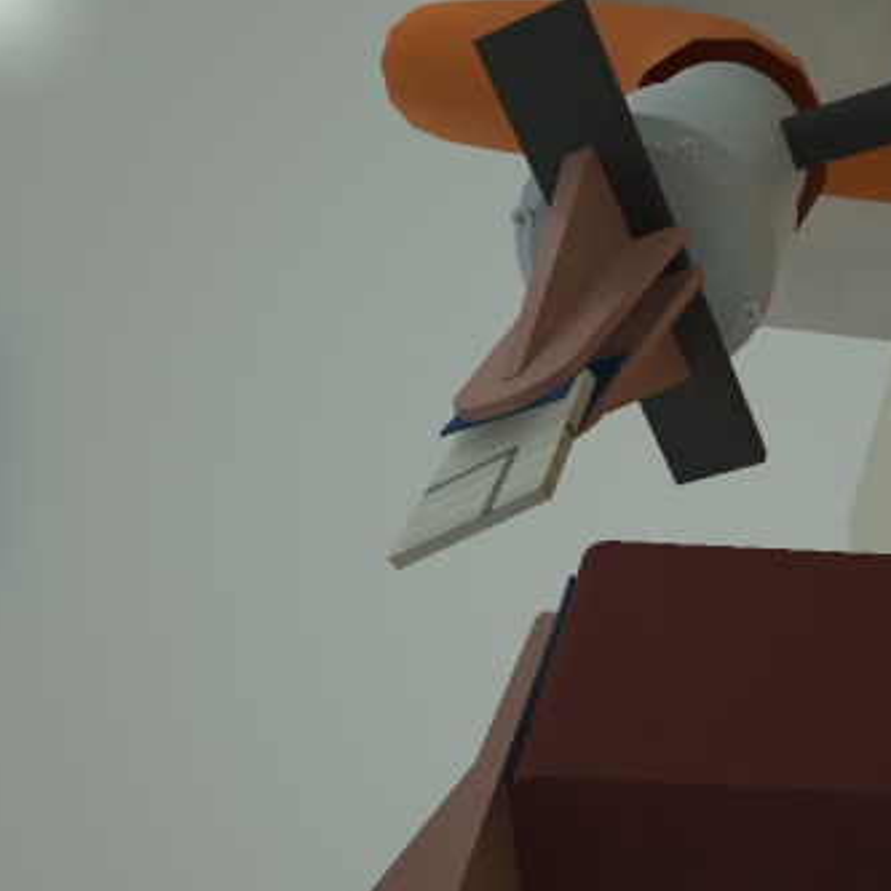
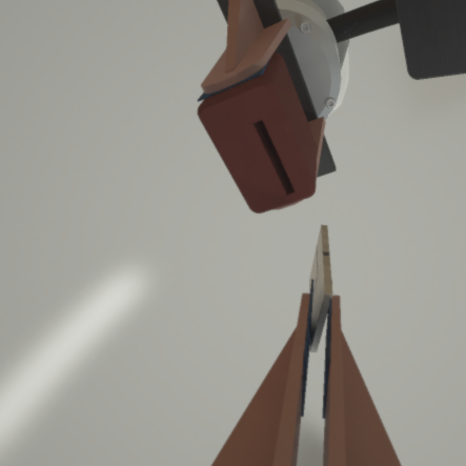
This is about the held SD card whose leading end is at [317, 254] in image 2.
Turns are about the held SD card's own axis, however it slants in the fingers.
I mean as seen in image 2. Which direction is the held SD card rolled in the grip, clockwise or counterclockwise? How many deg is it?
7° clockwise
